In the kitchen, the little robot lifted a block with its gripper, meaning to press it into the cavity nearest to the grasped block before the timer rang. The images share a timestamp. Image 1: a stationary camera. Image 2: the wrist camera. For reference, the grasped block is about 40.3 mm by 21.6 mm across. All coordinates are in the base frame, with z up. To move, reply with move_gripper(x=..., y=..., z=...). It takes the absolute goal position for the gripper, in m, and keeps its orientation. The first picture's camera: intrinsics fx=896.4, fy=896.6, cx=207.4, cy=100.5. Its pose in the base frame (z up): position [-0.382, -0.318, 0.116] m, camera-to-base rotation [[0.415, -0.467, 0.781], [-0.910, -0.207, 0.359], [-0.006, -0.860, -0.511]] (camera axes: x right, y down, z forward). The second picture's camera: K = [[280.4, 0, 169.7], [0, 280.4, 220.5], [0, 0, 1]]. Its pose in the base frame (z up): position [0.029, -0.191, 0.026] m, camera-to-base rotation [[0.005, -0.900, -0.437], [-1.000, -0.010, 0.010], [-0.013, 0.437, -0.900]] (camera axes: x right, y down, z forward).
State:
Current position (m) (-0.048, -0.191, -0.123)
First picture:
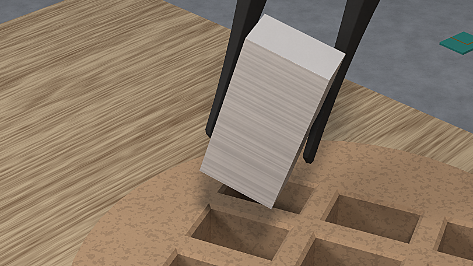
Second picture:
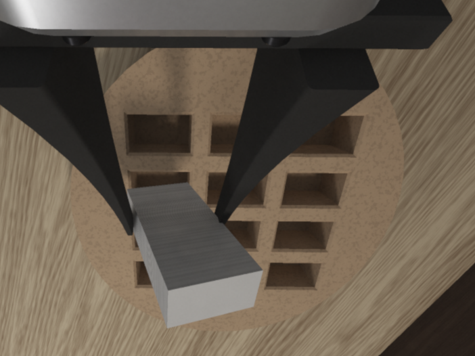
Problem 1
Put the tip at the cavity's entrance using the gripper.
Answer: move_gripper(x=-0.051, y=-0.191, z=-0.155)
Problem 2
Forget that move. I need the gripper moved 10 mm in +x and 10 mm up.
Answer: move_gripper(x=-0.038, y=-0.191, z=-0.113)
